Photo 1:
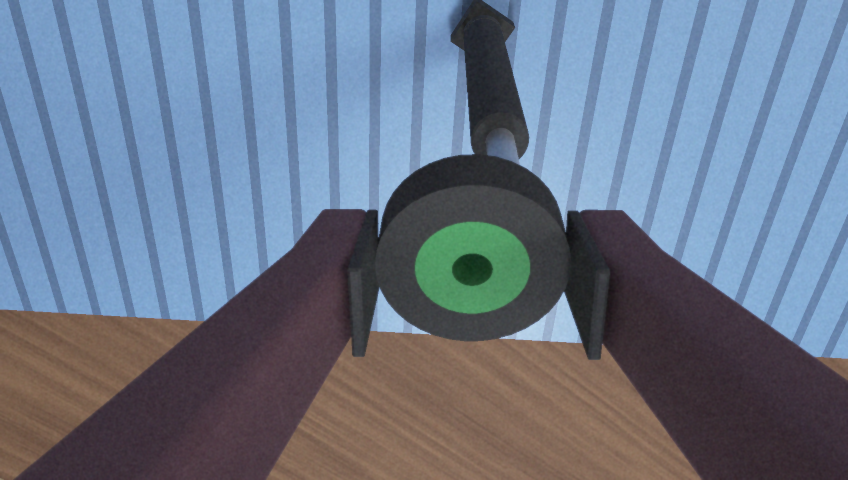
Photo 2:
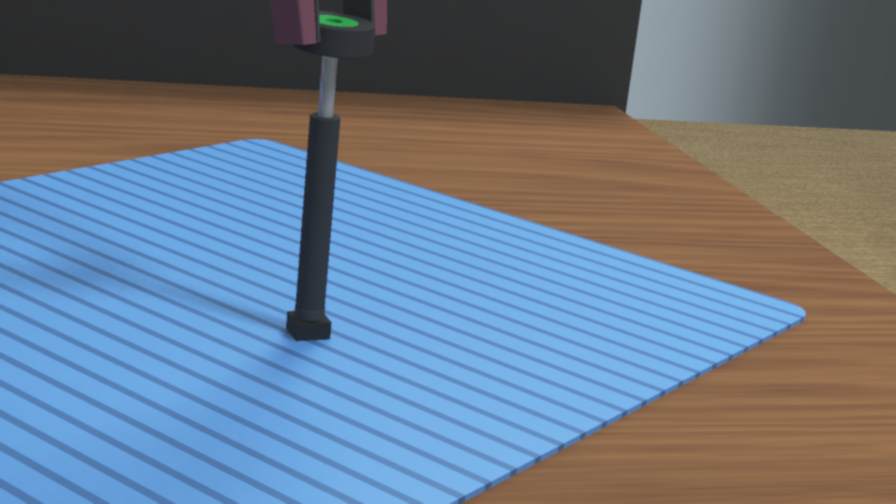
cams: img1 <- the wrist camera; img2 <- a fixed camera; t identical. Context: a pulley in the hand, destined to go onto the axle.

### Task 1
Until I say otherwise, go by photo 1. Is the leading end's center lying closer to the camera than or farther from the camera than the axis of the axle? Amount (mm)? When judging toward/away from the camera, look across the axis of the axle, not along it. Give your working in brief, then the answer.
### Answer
Photo 1: leading end at (470, 232), axle at (508, 193)
Photo 2: leading end at (330, 48), axle at (329, 57)
Let g be the gap along the axis, d the offset away from photo 1's camera, and s the offset to the right in photo 1
s ≈ -8.8 mm
In photo 1 it looks 6.9 mm out along the axis: 0.47 g + 0.88 d + 0.06 s = 6.9
In photo 2 it looks 4.1 mm out along the axis: 0.98 g - 0.09 d + 0.16 s = 4.1
Solving: g = 6.1 mm, d = 5.2 mm
=> 5.2 mm farther
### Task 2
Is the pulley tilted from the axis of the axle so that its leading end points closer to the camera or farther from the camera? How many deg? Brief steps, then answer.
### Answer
If it were straight, the pulley would be seen about 31° from end-on
It's seen about 34° from end-on
Its back end leans 34 - 31 = 3° farther from the camera, so its leading end points closer to the camera
=> 3 deg closer
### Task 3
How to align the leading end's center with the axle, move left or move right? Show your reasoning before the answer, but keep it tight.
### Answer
Leading end at (470, 232), axle at (508, 193)
Gap along the axis ≈ 6.1 mm
Pushed straight on, it lands at (470, 218)
Its miss has a component of 40.8 px left
Scale that way ≈ 4.64 px/mm
Offset = 40.8 / 4.64 = 8.8 mm
=> Right
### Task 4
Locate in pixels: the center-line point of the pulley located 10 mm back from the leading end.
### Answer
(471, 261)
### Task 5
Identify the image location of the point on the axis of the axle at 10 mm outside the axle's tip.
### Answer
(512, 216)
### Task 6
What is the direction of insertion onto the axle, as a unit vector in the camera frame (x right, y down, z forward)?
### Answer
[0.04, -0.52, 0.85]
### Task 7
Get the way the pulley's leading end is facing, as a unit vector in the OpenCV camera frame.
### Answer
[0.04, -0.57, 0.82]
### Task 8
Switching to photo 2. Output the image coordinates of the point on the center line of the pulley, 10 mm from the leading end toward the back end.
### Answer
(333, 26)
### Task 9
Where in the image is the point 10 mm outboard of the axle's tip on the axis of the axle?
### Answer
(331, 36)
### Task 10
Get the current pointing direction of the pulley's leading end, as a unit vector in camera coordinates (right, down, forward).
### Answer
[-0.15, 0.93, 0.34]
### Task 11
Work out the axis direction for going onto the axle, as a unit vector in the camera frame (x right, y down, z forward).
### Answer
[-0.10, 0.95, 0.31]
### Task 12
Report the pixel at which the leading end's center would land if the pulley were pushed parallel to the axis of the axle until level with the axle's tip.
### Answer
(329, 61)
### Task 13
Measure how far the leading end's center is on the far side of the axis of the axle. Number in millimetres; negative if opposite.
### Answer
-10.2
